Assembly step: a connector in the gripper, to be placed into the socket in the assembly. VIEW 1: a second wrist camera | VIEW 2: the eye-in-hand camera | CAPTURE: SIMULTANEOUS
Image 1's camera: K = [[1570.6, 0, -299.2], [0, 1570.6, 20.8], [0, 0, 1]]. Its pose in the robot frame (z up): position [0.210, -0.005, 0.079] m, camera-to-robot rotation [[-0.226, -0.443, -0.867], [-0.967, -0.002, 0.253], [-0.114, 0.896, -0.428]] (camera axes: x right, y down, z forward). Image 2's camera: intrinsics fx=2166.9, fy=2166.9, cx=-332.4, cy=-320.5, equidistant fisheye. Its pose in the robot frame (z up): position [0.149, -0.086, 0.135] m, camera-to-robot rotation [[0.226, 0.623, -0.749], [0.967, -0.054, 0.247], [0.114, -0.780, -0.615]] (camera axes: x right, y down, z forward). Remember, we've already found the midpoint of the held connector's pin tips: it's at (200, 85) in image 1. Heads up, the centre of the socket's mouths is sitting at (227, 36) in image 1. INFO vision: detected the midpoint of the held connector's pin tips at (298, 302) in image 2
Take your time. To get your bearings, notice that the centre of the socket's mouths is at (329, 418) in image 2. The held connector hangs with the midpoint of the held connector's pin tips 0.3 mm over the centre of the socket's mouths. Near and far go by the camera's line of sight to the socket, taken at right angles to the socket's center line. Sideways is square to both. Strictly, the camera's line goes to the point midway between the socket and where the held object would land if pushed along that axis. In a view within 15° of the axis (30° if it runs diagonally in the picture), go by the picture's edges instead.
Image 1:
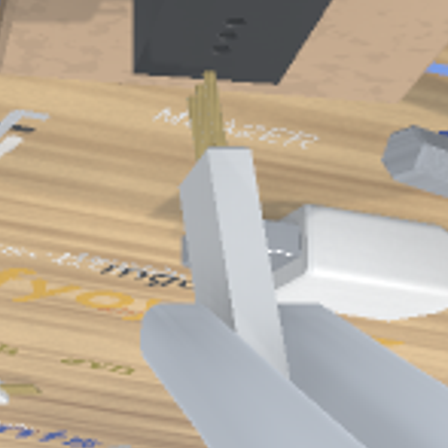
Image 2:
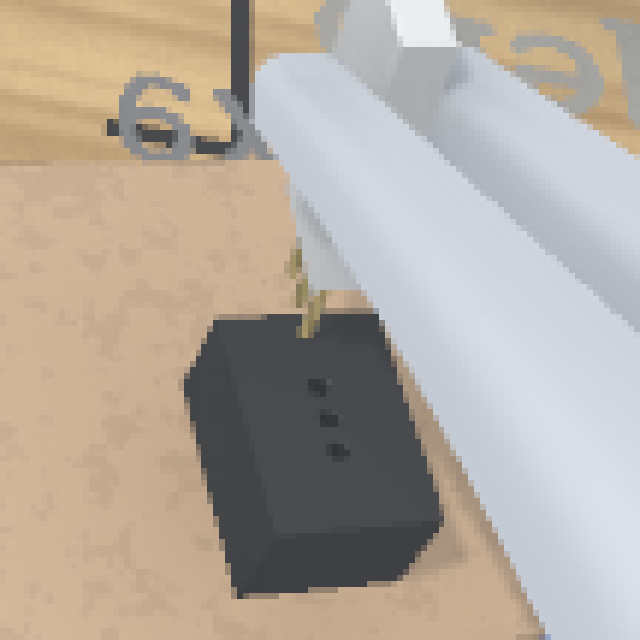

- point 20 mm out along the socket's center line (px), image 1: (235, 275)
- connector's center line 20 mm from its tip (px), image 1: (236, 312)
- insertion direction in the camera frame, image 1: [0.11, -0.90, 0.43]
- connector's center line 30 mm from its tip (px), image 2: (406, 11)
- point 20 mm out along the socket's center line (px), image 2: (440, 235)
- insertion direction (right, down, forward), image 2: [-0.11, 0.78, 0.62]
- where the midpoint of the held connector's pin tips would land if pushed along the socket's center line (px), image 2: (297, 304)
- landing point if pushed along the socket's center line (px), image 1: (200, 83)
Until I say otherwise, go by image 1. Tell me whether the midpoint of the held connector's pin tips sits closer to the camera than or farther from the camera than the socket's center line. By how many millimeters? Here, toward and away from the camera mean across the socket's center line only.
farther, 9.1 mm
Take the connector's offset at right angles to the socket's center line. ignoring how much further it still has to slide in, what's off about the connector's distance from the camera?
it's too far
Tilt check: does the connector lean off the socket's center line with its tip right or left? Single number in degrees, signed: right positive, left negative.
-7
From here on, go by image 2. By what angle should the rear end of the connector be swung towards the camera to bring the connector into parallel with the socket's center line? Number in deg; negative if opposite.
-5
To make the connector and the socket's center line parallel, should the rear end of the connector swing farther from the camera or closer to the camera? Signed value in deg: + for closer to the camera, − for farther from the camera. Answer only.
-5
